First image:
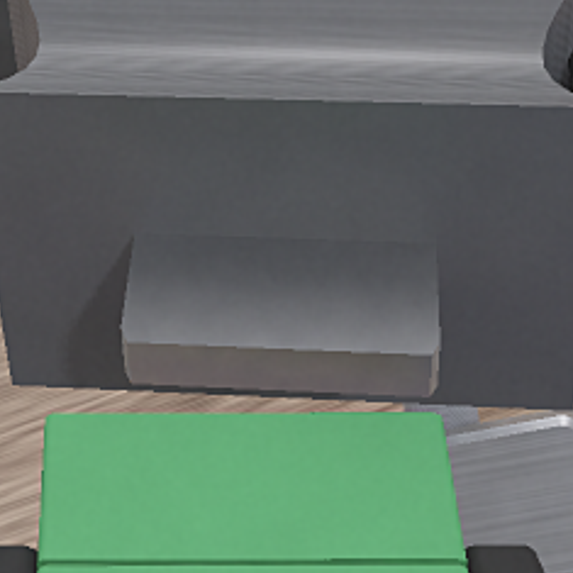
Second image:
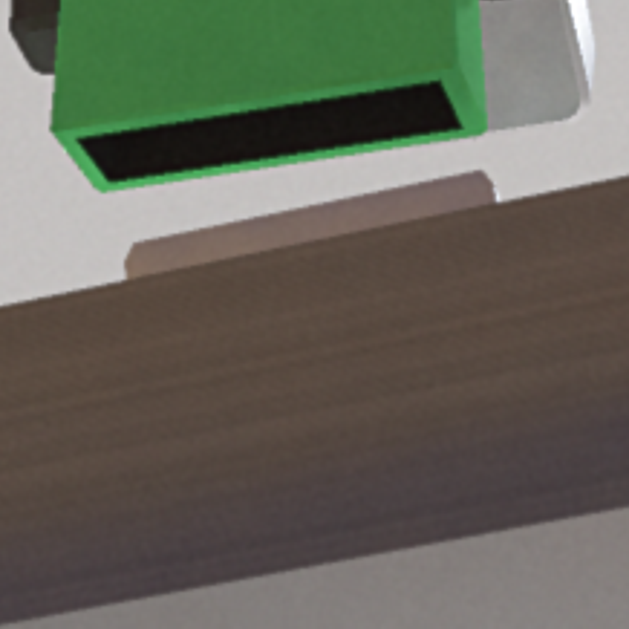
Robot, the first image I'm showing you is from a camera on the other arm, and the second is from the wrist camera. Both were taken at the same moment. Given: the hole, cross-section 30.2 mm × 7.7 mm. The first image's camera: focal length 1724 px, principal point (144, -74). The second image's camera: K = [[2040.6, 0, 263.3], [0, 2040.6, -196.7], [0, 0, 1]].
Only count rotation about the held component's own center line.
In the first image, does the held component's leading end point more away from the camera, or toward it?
Toward
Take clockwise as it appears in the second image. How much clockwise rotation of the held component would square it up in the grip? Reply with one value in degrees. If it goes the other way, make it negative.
15
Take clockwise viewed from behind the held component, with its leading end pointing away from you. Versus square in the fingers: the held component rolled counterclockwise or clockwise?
Counterclockwise
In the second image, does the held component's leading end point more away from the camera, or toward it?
Away
